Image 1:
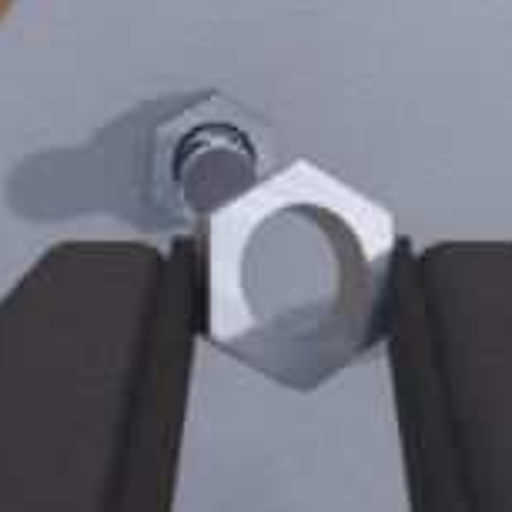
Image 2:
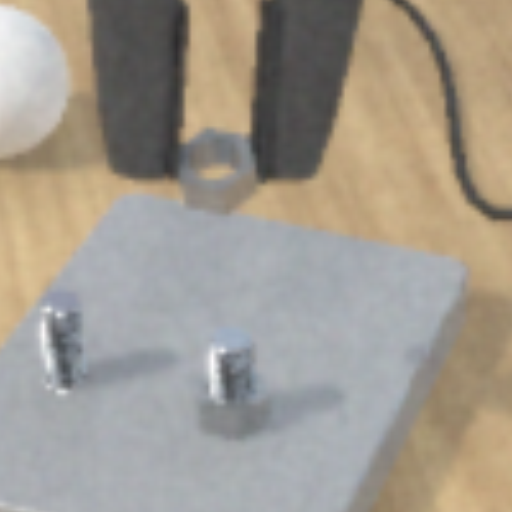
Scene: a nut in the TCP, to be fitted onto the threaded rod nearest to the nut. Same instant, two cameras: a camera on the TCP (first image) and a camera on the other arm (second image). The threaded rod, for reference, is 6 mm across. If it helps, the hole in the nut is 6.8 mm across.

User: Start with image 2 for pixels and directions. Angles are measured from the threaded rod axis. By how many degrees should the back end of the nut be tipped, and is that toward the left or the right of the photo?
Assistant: 6°, toward the right.

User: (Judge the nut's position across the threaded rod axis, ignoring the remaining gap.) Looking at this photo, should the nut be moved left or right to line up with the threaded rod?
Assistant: It should be moved right.

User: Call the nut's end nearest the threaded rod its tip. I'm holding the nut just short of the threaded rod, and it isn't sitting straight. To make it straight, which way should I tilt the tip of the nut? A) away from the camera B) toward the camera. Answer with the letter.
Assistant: B

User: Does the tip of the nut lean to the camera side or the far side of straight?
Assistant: It leans to the far side, by 17°.

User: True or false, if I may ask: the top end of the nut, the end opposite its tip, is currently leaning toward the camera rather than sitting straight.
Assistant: True
